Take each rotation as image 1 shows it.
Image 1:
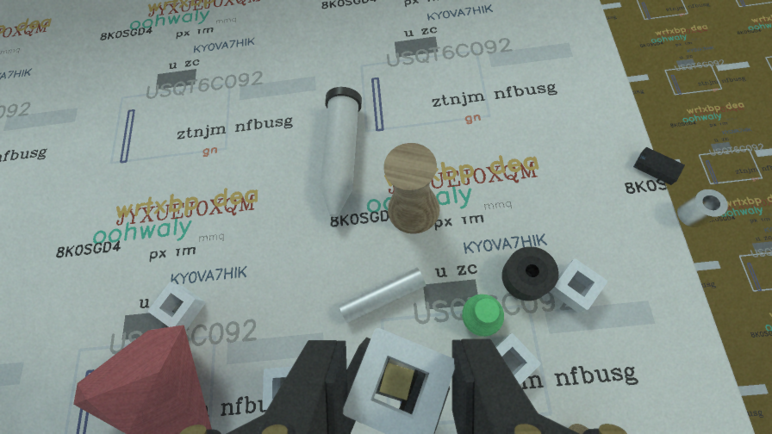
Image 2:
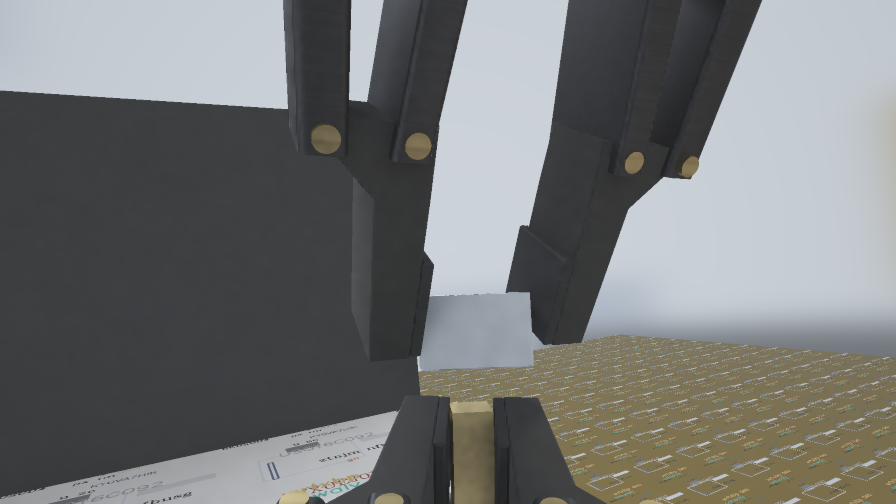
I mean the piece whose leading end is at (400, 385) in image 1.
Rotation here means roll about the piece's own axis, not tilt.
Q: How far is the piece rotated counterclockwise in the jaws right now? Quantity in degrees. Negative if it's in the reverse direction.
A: -22.0
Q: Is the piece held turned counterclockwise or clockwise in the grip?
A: Clockwise
